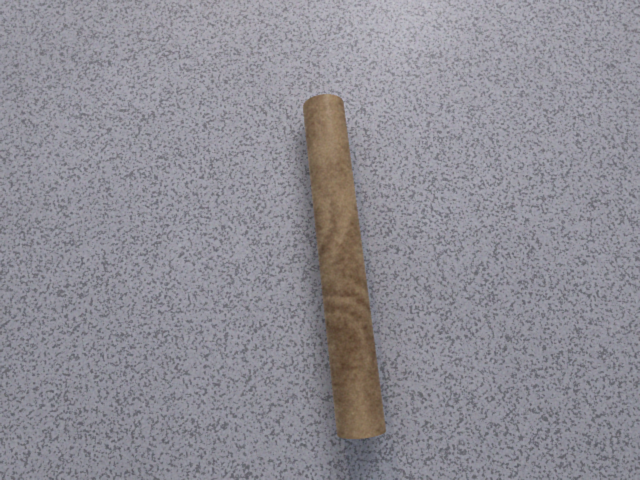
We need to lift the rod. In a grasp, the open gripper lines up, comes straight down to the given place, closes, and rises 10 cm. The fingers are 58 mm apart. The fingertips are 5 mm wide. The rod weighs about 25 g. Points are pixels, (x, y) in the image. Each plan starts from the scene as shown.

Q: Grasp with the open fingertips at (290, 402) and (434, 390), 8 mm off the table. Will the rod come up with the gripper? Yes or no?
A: Yes

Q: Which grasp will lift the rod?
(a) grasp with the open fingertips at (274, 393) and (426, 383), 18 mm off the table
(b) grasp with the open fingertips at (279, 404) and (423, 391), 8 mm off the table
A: (b)

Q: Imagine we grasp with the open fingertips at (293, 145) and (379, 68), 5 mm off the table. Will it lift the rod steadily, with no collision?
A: No

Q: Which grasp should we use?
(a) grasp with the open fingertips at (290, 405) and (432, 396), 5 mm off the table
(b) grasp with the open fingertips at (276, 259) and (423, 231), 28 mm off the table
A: (a)

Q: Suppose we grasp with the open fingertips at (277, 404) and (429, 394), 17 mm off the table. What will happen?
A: It slips out of the fingers as they lift.

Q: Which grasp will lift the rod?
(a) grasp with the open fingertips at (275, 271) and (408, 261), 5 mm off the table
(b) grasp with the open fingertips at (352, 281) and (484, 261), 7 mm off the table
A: (a)
